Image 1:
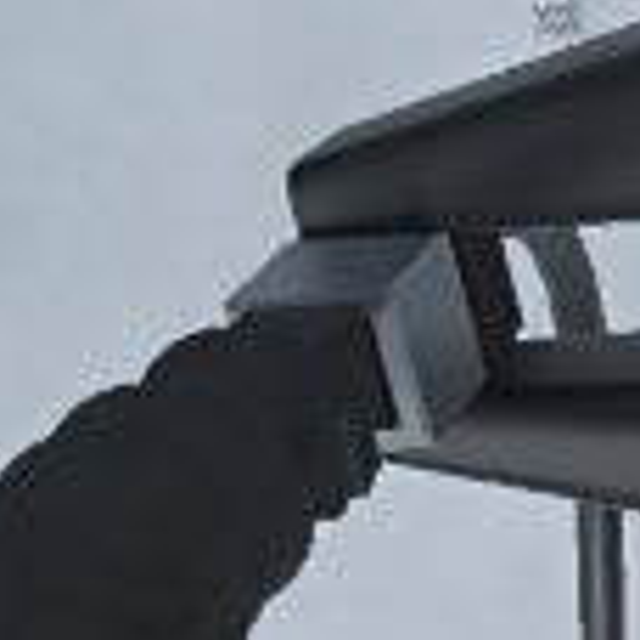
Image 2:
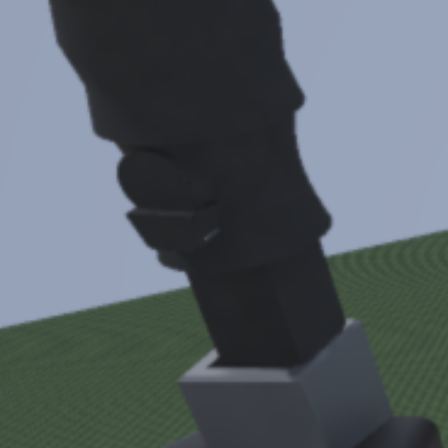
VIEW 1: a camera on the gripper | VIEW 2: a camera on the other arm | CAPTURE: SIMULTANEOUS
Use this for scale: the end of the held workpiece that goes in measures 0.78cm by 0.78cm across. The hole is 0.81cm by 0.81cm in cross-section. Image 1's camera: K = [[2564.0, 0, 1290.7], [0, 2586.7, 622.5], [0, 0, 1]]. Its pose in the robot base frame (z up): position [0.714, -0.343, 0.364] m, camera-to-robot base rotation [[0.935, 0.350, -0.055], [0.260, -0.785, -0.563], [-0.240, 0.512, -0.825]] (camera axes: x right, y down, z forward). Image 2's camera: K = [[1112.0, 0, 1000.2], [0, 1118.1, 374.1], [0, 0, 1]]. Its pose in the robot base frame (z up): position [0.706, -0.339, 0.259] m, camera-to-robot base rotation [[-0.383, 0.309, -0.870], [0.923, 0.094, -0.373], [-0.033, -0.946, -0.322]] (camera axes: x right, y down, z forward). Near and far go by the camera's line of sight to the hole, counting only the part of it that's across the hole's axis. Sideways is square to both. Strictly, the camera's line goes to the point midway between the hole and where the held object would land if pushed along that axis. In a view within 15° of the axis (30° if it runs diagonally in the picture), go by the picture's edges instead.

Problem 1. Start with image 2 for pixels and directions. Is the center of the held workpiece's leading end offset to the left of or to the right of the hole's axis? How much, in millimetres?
1.2 mm right

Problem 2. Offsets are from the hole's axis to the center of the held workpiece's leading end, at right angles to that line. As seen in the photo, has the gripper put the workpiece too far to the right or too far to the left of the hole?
It has put it too far to the right.

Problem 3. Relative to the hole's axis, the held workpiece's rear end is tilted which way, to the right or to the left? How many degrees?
1.4 degrees right
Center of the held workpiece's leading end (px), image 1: (319, 360)
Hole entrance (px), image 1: (328, 378)
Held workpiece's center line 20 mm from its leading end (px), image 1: (198, 481)
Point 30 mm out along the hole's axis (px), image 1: (143, 587)
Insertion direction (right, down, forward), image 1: [0.02, -0.48, 0.88]
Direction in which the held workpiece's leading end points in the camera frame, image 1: [0.02, -0.45, 0.89]
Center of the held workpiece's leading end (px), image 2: (286, 343)
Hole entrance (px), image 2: (271, 346)
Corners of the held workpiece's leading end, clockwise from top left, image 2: (220, 363), (270, 322), (347, 326), (302, 366)
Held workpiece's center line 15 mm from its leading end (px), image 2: (234, 197)
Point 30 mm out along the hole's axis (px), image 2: (145, 30)
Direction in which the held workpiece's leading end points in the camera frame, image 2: [-0.03, 0.85, 0.53]
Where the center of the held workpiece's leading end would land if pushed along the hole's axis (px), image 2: (287, 346)
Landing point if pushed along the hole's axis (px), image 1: (320, 358)

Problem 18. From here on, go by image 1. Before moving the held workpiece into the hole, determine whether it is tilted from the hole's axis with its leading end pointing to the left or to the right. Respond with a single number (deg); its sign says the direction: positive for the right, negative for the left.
1.4

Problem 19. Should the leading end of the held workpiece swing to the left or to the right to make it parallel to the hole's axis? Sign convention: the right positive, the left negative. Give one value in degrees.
-1.4
